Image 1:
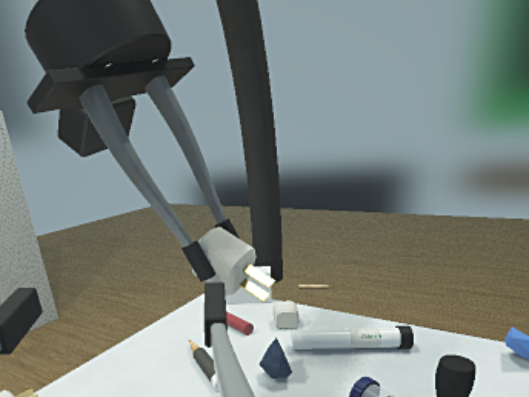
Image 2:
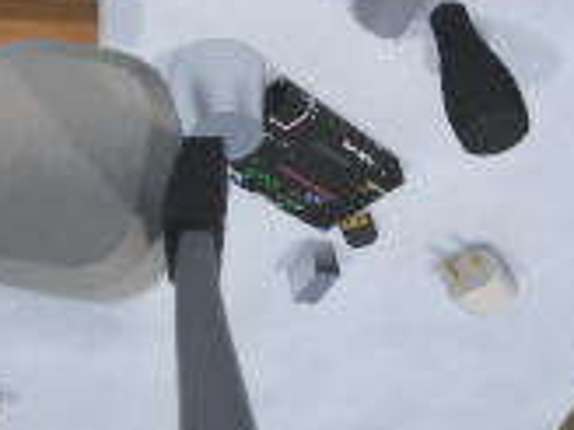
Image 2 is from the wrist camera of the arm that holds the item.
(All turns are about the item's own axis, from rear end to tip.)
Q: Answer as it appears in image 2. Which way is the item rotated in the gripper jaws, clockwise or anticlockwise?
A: clockwise

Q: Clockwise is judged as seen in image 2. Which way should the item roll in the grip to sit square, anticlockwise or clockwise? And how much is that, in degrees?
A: 10 deg anticlockwise

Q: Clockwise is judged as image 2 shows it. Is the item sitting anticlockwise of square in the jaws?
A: no

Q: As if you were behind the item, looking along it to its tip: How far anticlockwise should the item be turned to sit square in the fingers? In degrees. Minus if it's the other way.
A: 10
